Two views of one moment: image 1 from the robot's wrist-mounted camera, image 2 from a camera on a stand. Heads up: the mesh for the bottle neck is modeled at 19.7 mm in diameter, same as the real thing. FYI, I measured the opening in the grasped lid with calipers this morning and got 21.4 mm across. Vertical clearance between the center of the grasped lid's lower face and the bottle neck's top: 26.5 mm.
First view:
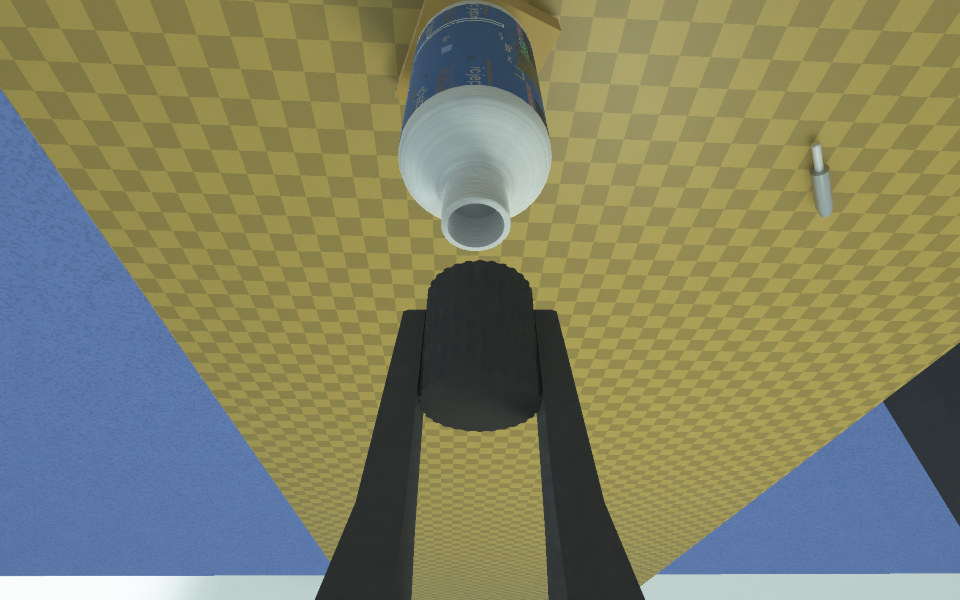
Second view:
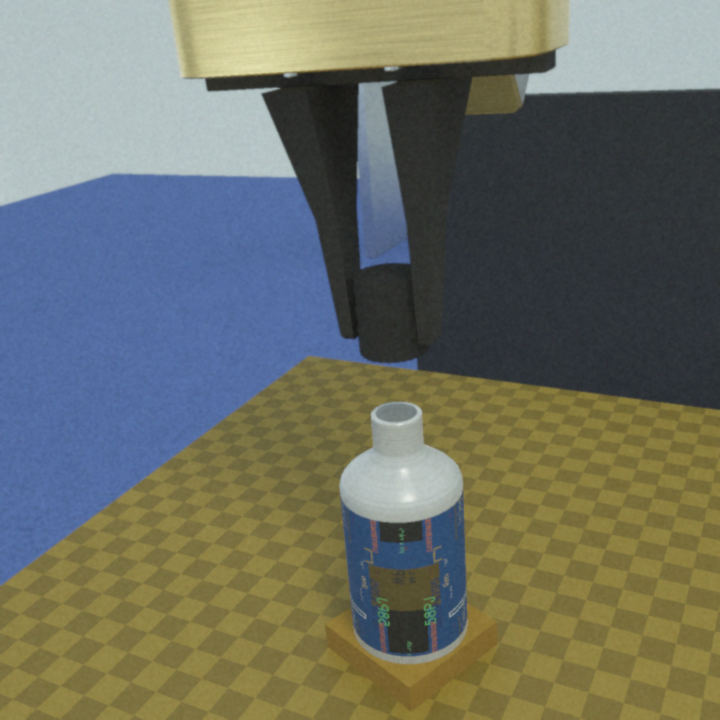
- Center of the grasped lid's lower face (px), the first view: (480, 296)
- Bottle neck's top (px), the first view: (475, 226)
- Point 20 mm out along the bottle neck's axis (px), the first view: (476, 277)
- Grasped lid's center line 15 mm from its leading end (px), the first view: (480, 346)
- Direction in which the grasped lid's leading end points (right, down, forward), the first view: [0.00, -0.76, 0.65]
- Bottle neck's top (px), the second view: (396, 412)
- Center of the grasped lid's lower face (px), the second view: (394, 349)
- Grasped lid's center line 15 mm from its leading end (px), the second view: (391, 311)
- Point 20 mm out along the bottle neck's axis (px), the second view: (393, 365)
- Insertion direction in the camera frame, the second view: [0.08, 0.92, 0.39]
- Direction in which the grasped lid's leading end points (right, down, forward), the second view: [0.09, 0.91, 0.40]
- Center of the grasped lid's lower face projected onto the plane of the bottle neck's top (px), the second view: (398, 412)
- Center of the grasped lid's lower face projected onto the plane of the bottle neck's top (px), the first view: (478, 226)
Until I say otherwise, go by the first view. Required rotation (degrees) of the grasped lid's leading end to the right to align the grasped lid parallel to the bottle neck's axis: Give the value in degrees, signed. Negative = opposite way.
-1
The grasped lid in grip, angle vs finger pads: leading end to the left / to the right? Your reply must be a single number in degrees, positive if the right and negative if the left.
0
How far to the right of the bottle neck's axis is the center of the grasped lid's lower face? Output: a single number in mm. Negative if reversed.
0.8
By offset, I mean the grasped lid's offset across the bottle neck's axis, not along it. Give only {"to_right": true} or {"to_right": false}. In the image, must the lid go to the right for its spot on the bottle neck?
{"to_right": false}
